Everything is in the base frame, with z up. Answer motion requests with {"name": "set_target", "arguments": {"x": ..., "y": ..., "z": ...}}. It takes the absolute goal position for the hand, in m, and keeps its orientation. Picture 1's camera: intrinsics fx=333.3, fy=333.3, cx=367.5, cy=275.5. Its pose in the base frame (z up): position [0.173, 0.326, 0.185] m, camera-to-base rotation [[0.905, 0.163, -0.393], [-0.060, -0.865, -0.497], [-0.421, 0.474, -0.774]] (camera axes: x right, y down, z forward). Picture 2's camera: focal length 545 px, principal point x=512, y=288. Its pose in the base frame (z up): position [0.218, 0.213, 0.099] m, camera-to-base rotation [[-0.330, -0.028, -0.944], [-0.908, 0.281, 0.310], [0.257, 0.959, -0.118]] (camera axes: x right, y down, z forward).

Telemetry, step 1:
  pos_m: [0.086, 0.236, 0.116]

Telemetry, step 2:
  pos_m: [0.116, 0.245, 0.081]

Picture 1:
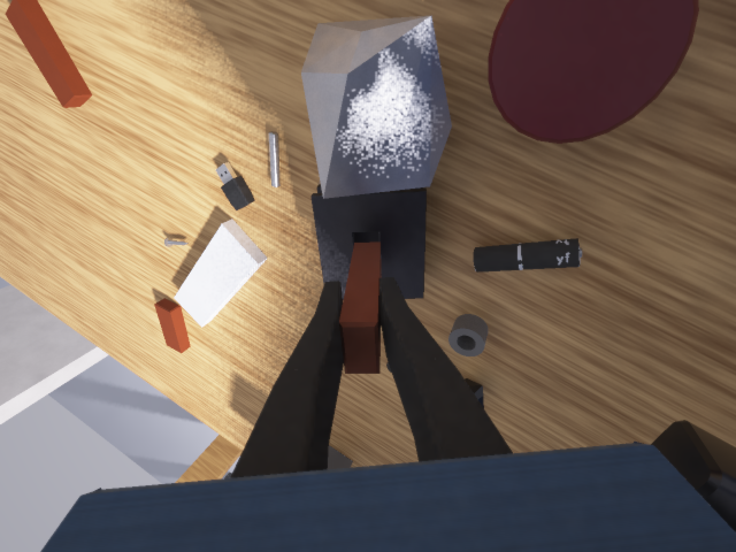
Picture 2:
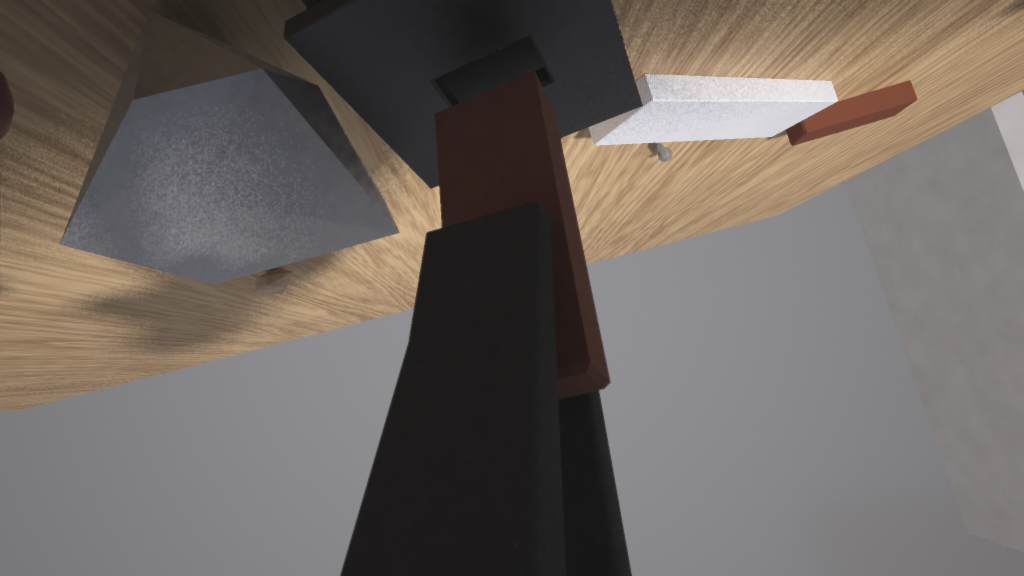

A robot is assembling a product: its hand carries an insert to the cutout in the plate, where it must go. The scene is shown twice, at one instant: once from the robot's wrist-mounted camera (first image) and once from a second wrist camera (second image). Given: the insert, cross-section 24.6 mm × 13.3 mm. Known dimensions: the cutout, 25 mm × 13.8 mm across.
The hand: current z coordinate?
0.081 m

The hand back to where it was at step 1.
{"name": "set_target", "arguments": {"x": 0.086, "y": 0.236, "z": 0.116}}

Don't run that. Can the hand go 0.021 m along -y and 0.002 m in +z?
{"name": "set_target", "arguments": {"x": 0.116, "y": 0.224, "z": 0.083}}

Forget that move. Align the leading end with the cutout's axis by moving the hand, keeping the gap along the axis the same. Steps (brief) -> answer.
Now at [0.116, 0.245, 0.081]
Move by [-0.001, 0.000, 0.000]
x: 0.116 - 0.001 = 0.115
y: 0.245 + 0.000 = 0.245
z: 0.081 + 0.000 = 0.081
Final answer: {"name": "set_target", "arguments": {"x": 0.115, "y": 0.245, "z": 0.081}}
